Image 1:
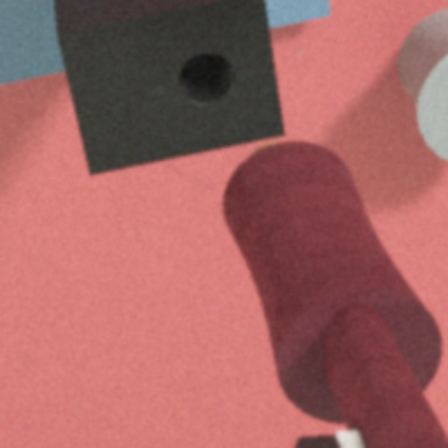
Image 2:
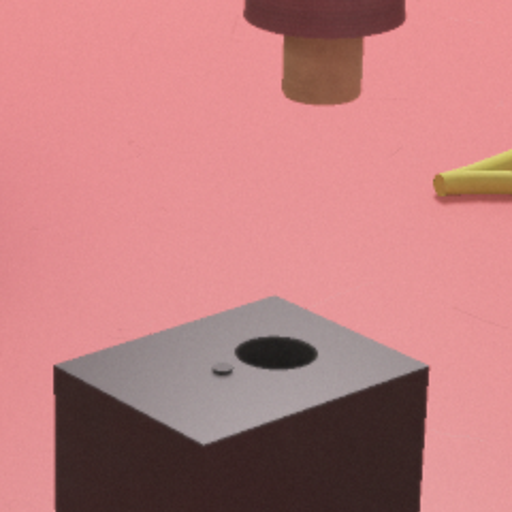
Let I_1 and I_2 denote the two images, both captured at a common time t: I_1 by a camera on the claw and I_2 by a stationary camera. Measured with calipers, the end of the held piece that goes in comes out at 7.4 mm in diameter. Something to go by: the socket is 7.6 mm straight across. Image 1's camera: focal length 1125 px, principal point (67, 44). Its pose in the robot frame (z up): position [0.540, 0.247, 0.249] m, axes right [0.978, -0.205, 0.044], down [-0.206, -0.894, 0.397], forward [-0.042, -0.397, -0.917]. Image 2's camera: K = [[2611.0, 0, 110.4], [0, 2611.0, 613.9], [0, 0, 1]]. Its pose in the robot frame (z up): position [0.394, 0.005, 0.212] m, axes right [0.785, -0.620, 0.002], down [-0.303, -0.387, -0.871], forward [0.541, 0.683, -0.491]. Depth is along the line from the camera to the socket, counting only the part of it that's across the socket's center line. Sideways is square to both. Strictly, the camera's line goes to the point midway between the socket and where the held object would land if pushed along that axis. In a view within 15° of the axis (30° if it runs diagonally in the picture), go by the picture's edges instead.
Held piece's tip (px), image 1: (274, 168)
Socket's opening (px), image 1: (206, 79)
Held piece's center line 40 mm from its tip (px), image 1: (377, 398)
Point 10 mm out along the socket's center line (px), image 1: (218, 111)
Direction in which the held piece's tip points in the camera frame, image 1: [-0.05, -0.38, 0.92]
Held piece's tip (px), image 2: (321, 93)
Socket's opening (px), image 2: (276, 352)
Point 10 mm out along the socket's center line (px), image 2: (279, 256)
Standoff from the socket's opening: 25 mm
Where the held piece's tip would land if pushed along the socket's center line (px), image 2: (310, 344)
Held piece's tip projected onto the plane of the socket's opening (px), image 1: (235, 76)
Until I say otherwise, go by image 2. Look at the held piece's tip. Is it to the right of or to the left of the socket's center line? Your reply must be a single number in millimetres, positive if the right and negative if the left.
+3
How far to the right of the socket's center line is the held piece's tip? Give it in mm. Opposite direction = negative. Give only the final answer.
+3
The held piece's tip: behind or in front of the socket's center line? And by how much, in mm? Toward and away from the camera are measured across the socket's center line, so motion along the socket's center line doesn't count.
Behind, 2 mm
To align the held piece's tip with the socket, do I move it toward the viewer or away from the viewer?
Toward
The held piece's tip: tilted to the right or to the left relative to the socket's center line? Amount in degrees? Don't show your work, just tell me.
0 deg
